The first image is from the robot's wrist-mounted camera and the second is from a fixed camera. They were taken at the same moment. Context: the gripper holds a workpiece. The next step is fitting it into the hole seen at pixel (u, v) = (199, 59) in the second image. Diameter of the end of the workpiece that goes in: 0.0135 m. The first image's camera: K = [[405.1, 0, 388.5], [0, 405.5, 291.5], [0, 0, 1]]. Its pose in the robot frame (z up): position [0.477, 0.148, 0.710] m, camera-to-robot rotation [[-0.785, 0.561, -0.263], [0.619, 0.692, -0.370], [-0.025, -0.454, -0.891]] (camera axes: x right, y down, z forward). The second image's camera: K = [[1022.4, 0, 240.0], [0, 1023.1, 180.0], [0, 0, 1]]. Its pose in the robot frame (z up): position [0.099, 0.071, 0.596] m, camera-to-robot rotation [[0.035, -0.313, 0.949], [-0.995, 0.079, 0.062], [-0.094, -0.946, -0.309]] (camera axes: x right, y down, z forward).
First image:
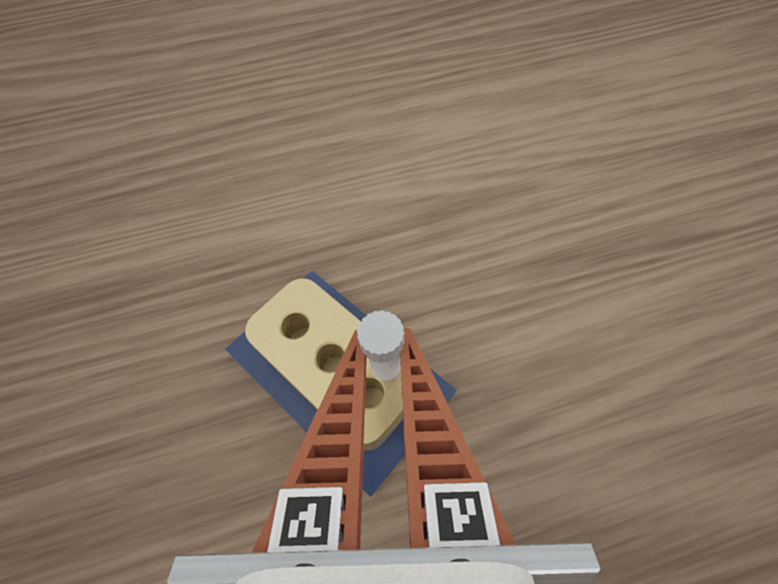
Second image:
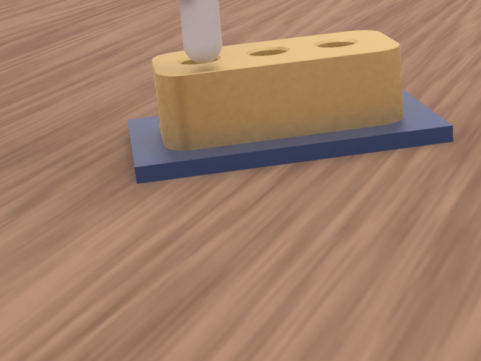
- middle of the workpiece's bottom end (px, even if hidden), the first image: (386, 369)
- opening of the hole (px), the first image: (368, 392)
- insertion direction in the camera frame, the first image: [0.03, 0.45, 0.89]
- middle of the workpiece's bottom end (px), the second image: (204, 62)
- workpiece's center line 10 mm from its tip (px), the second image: (201, 34)
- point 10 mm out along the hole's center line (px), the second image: (196, 32)
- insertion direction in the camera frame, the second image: [0.09, 0.95, 0.31]
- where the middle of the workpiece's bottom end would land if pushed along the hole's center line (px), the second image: (204, 66)
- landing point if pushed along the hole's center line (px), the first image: (386, 370)
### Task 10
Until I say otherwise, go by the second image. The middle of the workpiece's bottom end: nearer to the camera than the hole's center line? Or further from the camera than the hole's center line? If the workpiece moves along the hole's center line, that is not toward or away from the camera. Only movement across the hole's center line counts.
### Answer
nearer
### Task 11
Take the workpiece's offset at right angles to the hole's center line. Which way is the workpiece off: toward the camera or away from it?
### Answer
Toward the camera, 13 mm.
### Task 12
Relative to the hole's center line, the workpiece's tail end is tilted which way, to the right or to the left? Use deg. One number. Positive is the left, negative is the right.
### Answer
-0.6
